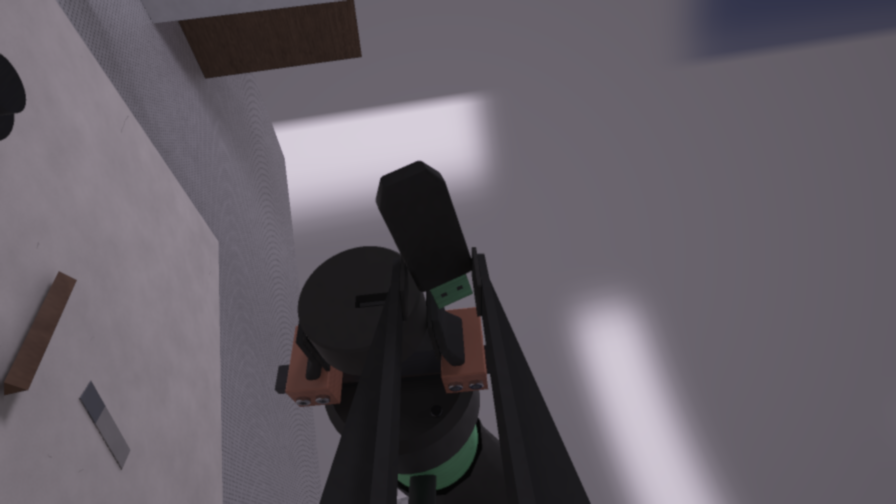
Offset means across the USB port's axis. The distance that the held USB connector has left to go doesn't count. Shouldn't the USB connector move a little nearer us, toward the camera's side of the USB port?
No
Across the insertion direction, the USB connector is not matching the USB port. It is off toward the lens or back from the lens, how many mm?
Toward the lens, 9.8 mm.
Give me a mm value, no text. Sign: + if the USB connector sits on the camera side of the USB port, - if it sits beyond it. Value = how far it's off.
9.8
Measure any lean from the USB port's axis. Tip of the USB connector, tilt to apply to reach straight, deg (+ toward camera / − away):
-7°
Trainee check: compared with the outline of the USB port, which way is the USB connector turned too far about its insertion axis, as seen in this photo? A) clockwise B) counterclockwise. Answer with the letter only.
B
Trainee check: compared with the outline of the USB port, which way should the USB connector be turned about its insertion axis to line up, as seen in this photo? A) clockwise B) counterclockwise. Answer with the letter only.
A
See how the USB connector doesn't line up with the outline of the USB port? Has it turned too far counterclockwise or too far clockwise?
counterclockwise
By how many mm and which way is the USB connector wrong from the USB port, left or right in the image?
25.0 mm right
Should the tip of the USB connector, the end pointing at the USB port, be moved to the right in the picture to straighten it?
No
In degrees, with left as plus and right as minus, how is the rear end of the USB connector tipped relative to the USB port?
+6°
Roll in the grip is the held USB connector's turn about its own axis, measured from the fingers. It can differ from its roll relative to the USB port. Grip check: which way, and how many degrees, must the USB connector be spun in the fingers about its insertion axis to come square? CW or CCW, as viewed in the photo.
CW 17°
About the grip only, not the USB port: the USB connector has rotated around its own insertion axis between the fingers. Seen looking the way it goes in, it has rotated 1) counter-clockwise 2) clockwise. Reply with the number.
1
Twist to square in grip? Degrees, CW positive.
+17°
